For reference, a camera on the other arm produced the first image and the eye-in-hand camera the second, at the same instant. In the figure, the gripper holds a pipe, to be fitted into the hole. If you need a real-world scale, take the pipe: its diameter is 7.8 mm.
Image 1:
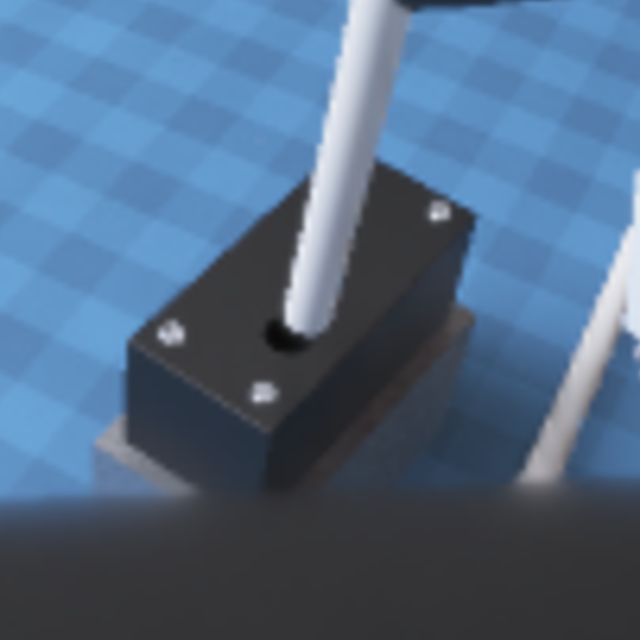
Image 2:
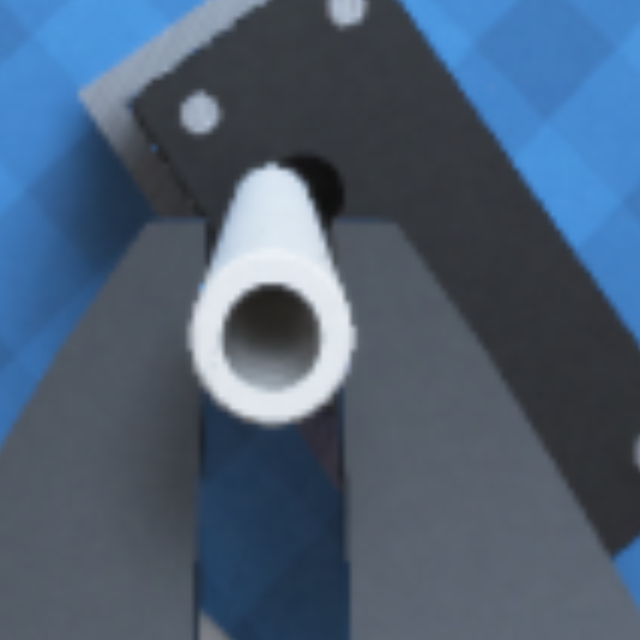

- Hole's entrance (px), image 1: [288, 335]
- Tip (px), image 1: [307, 315]
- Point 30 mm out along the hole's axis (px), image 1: [307, 213]
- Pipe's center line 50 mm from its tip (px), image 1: [358, 107]
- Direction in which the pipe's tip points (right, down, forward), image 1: [-0.02, 0.58, 0.81]
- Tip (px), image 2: [271, 207]
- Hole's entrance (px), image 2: [304, 195]
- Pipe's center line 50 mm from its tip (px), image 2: [271, 248]
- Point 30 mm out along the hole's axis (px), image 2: [341, 212]
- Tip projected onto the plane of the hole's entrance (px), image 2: [262, 201]
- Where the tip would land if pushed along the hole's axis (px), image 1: [301, 354]

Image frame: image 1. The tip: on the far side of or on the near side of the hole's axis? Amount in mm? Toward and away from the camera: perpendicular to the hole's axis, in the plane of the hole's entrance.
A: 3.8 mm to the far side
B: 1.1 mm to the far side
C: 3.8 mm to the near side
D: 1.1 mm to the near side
C

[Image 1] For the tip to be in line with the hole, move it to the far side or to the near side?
Far side

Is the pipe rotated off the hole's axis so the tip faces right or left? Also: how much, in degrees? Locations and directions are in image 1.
Left, 2.6 deg

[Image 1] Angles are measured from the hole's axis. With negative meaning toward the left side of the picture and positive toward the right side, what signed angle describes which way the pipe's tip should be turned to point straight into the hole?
+2.6°

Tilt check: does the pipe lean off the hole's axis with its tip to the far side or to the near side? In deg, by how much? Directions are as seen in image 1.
Far side, 4.8 deg

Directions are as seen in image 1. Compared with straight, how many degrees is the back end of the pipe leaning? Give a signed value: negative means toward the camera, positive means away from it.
-4.8°
